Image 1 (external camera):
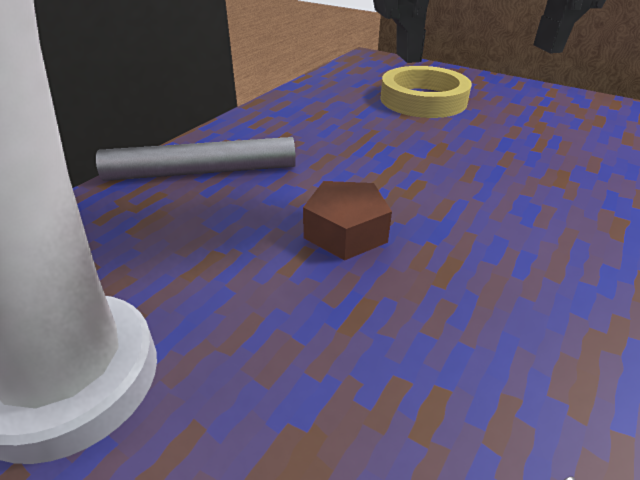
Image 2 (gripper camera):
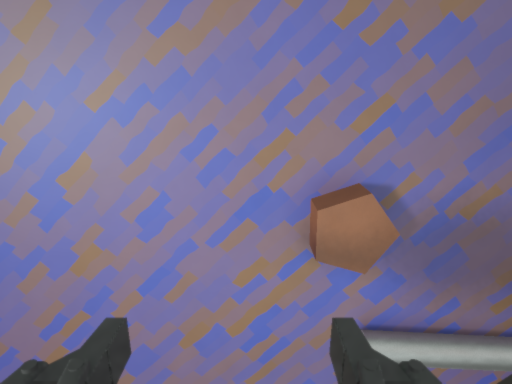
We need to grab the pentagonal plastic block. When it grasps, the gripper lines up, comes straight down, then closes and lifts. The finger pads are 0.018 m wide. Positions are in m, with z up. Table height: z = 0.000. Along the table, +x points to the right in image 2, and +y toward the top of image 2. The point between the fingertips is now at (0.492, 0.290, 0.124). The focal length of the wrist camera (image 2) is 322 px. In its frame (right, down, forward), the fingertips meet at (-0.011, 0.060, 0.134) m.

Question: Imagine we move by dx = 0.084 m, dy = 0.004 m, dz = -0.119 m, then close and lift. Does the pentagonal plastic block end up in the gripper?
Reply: Yes

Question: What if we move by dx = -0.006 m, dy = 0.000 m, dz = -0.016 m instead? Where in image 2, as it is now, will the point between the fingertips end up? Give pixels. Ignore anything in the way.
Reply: (218, 311)

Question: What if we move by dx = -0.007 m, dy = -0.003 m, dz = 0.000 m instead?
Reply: (214, 341)

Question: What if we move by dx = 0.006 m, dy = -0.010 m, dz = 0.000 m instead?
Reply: (244, 355)
